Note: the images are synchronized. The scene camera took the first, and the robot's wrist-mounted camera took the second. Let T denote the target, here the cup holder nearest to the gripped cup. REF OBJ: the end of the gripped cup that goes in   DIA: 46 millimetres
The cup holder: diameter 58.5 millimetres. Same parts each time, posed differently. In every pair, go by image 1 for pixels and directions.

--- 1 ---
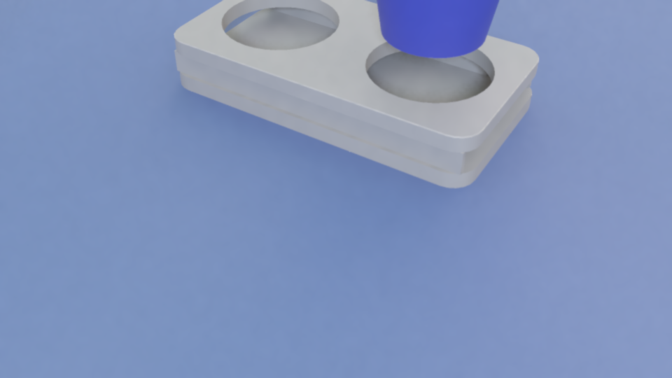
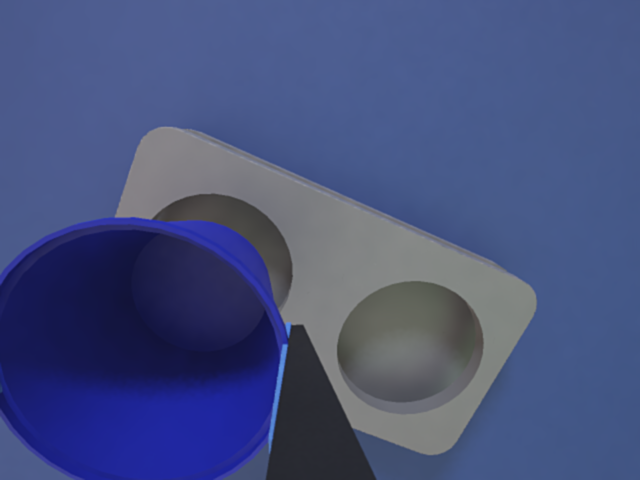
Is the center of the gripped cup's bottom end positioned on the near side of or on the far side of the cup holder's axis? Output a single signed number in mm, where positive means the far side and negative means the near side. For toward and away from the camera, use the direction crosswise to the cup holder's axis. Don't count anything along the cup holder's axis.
0.0
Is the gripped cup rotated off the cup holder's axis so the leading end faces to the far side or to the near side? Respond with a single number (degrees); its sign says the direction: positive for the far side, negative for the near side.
0

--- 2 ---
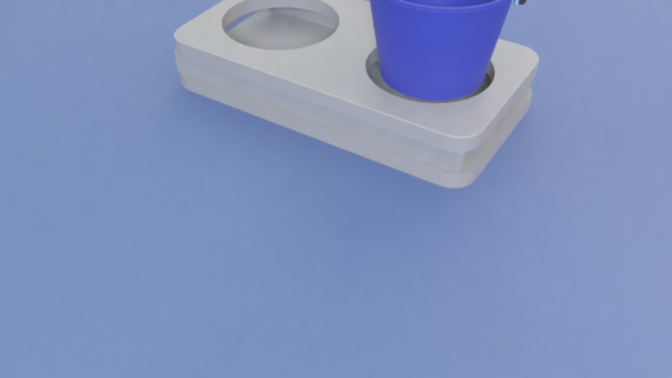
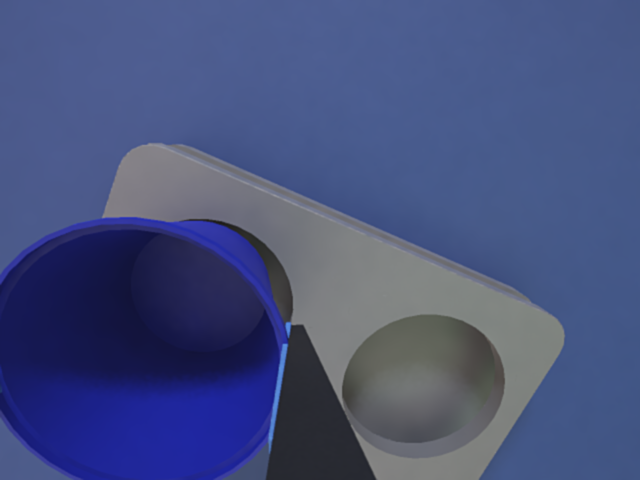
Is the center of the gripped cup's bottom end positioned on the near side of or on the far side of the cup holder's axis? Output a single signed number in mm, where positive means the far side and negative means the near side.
-5.8
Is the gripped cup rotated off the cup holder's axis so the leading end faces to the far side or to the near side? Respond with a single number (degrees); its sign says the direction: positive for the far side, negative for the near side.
0

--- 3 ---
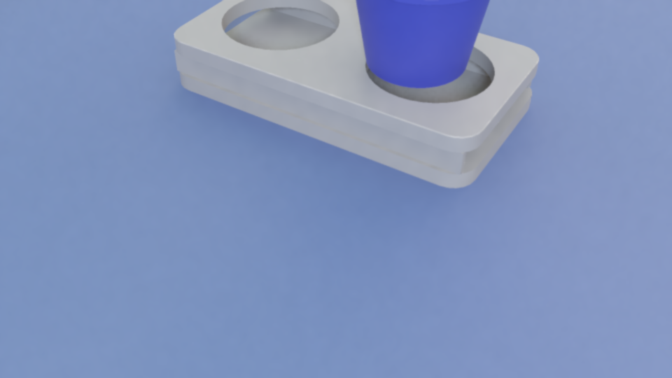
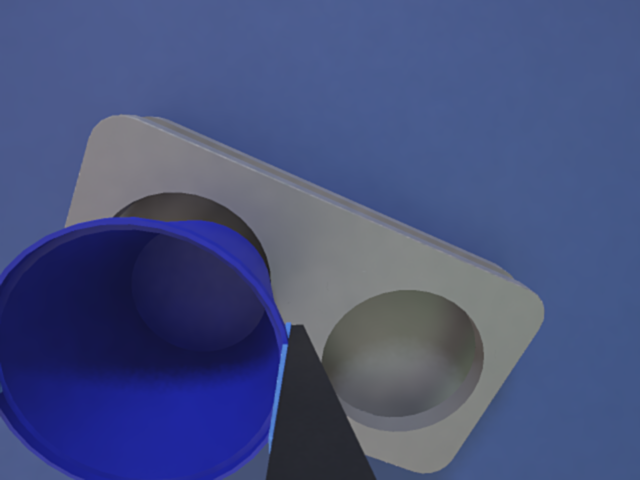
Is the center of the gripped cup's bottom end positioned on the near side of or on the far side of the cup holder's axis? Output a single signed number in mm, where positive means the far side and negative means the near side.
2.4
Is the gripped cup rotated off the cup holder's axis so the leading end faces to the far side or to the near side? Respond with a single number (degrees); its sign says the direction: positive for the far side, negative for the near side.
3

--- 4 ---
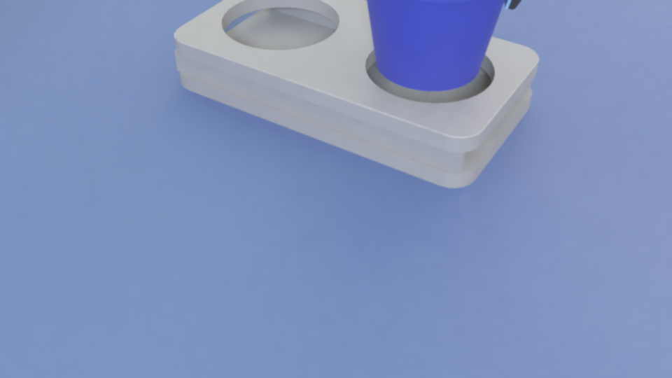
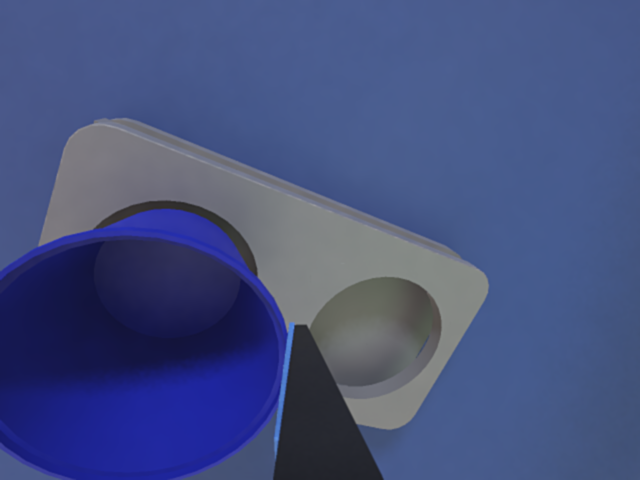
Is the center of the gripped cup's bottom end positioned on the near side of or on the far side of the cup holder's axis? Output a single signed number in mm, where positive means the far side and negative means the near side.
-4.8
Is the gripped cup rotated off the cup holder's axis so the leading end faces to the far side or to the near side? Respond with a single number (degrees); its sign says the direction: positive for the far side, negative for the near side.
0

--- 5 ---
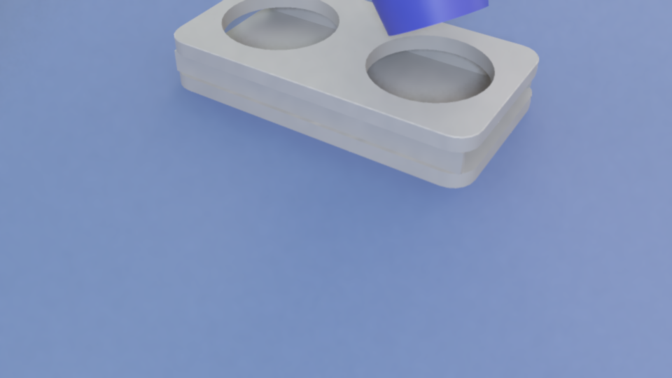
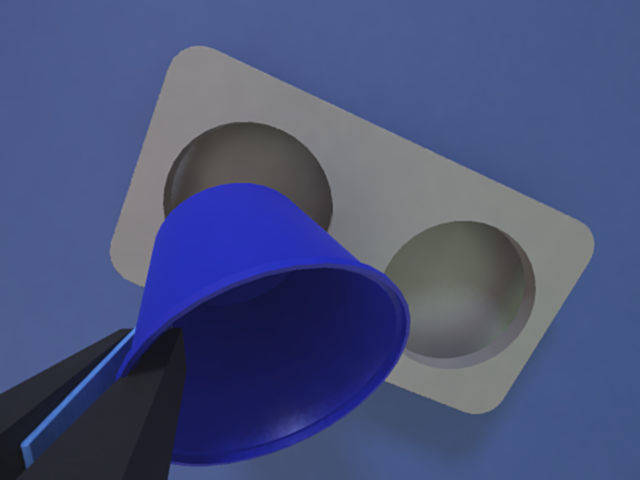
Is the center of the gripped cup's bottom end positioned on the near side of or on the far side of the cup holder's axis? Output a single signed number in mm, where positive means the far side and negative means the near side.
9.5
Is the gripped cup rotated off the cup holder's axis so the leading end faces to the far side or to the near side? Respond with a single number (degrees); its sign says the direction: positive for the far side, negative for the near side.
-24

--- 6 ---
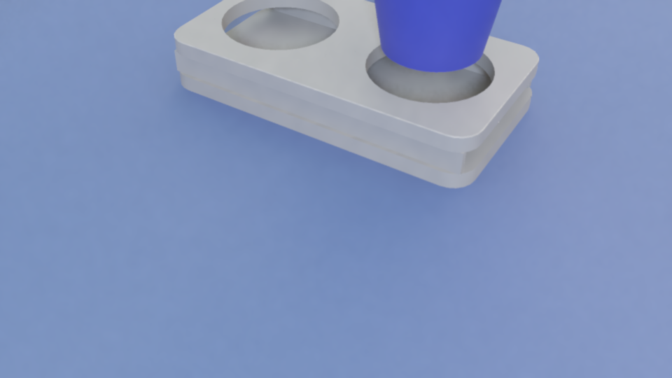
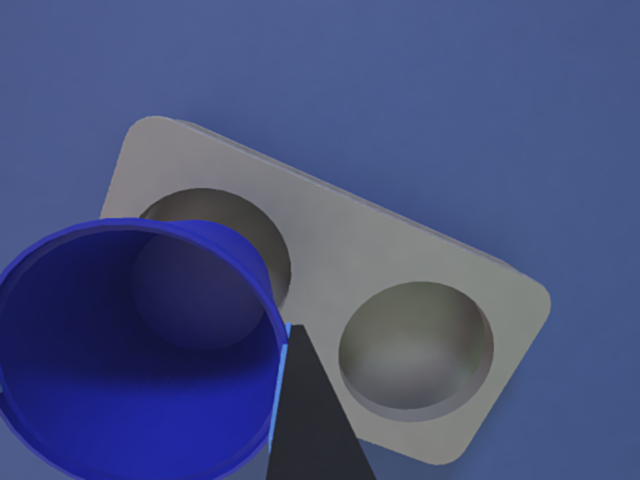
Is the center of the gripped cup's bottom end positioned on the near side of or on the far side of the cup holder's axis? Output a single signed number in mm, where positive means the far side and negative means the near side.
2.7
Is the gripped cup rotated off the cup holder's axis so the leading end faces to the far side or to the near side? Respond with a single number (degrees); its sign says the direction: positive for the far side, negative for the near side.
0
